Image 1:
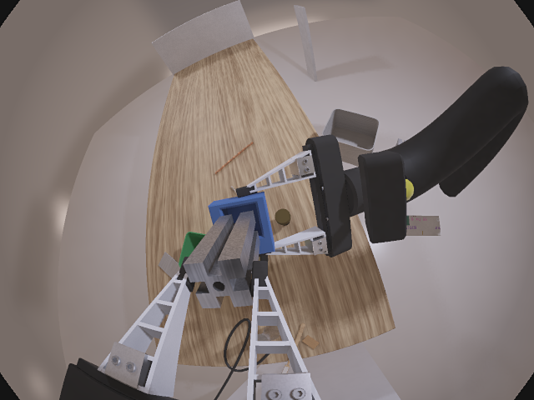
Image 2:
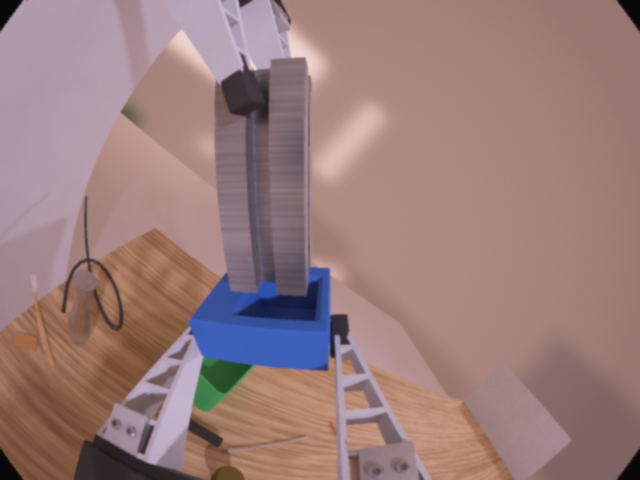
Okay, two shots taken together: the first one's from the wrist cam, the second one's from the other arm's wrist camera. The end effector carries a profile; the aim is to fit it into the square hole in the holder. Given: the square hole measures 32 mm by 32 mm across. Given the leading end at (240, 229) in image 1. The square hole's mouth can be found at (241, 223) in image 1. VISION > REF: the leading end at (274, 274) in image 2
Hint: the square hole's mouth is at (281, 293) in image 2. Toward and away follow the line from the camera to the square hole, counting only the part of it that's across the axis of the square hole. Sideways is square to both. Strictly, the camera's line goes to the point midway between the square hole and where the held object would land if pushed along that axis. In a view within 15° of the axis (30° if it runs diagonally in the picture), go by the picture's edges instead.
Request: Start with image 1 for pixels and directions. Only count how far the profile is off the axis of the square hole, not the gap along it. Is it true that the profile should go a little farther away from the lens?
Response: No

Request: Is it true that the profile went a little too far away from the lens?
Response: Yes

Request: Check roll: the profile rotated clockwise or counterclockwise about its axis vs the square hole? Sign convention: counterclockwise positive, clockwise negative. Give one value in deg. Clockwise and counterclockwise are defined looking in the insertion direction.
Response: 0.0

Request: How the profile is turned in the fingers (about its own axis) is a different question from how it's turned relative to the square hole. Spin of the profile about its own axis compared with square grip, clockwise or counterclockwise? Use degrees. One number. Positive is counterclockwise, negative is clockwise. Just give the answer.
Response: 11.5

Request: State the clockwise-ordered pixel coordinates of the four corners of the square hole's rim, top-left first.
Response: (221, 209), (255, 203), (262, 236), (229, 241)

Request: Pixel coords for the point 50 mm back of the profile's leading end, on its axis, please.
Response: (229, 256)

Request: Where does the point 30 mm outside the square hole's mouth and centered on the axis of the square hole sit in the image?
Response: (237, 236)

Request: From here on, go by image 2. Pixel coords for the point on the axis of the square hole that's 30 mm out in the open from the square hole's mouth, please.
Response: (277, 229)

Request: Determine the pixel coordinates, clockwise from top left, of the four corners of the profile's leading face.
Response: (252, 259), (311, 261), (306, 295), (230, 290)

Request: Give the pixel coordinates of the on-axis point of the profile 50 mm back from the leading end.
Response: (269, 155)

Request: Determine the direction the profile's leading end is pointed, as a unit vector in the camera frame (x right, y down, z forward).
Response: [-0.01, 0.94, 0.35]

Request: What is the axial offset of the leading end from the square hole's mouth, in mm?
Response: 9 mm

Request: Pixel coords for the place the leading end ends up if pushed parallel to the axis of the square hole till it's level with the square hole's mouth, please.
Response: (276, 291)

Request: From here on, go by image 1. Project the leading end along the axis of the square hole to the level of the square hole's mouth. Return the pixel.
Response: (241, 226)
